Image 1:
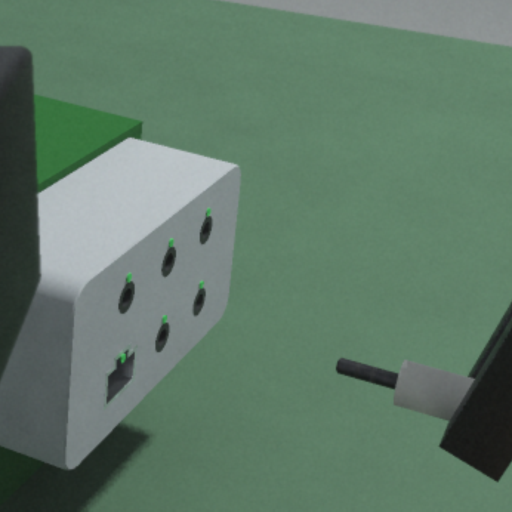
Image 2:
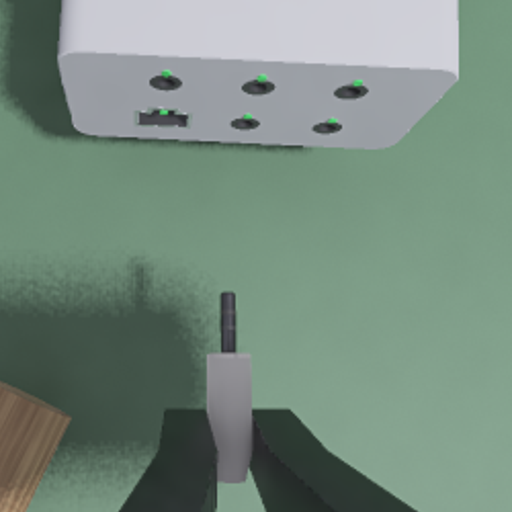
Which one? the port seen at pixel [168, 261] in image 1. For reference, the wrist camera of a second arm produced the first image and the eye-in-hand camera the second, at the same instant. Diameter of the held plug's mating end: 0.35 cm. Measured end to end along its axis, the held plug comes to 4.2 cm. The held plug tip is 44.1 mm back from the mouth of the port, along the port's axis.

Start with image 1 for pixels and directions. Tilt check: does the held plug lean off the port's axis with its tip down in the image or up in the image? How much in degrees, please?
down, 1.2°
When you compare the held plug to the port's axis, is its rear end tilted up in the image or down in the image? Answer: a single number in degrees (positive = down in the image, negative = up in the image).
-1.2
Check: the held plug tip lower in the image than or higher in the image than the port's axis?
lower
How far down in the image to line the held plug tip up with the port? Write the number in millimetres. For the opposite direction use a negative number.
-11.1
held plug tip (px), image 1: [337, 364]
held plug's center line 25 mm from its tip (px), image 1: [450, 396]
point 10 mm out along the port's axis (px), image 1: [208, 273]
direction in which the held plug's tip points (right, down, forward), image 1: [-0.93, -0.20, 0.31]
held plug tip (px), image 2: [227, 292]
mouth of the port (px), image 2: [258, 87]
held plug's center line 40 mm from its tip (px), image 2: [230, 473]
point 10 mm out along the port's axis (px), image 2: [256, 130]
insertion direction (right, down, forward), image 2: [0.05, -0.99, 0.14]
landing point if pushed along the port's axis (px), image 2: [234, 107]
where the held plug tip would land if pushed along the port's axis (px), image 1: [157, 309]
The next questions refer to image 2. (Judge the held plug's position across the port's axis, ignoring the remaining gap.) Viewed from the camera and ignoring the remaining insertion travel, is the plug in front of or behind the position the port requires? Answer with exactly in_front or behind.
behind
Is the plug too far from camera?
Yes
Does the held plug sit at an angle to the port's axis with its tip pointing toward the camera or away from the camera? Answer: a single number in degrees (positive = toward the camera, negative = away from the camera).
0.6
